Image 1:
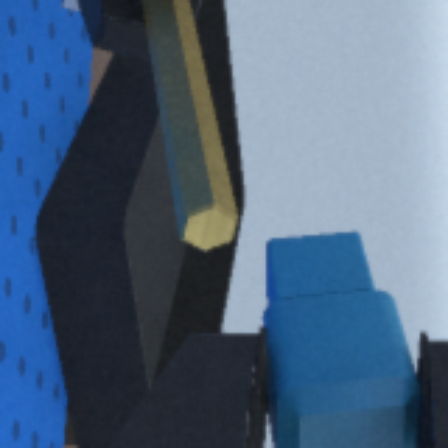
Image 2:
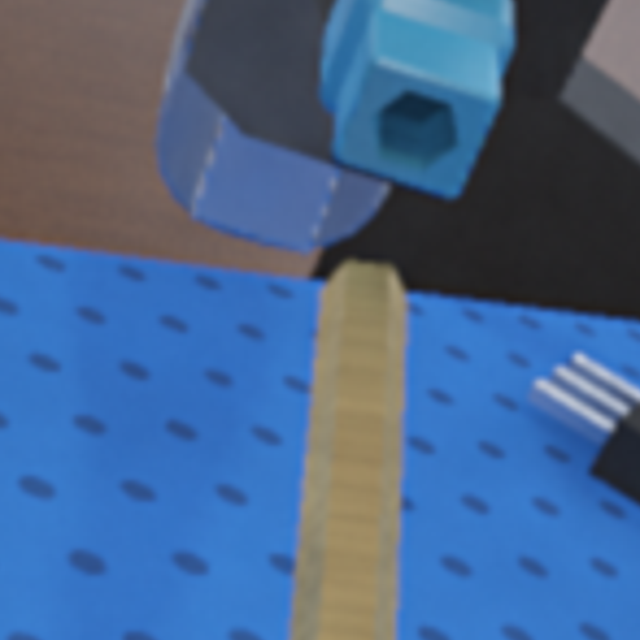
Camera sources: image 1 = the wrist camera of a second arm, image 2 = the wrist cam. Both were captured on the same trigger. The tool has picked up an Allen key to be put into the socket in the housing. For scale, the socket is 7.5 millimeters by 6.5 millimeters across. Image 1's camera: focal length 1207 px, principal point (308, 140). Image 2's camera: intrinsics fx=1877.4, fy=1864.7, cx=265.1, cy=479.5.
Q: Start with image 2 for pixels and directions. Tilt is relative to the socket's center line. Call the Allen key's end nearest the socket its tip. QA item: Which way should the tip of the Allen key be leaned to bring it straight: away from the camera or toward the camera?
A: The tip should be leaned 2.6° away from the camera.
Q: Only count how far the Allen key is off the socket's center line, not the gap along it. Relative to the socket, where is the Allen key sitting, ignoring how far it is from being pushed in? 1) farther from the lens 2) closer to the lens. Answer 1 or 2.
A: 1
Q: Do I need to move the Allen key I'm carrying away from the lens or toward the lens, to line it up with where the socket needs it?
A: I need to move it toward the lens.
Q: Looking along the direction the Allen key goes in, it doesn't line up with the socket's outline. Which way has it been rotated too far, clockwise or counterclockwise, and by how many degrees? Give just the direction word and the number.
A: counterclockwise 12.4
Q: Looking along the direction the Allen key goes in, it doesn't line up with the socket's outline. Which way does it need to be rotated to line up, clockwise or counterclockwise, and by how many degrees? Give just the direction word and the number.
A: clockwise 12.4
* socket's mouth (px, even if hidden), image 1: (312, 272)
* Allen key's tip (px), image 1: (209, 229)
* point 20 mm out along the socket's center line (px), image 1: (288, 161)
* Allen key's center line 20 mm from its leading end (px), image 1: (189, 127)
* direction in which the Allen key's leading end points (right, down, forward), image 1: [0.19, 0.57, -0.80]
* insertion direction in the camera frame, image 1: [0.14, 0.57, -0.81]
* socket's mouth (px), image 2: (415, 131)
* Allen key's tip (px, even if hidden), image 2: (364, 291)
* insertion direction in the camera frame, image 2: [0.07, -0.63, 0.78]
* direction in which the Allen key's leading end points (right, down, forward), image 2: [0.08, -0.66, 0.75]
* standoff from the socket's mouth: 9.0 mm
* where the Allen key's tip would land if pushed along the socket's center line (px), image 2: (367, 233)
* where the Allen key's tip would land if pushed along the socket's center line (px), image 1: (215, 283)
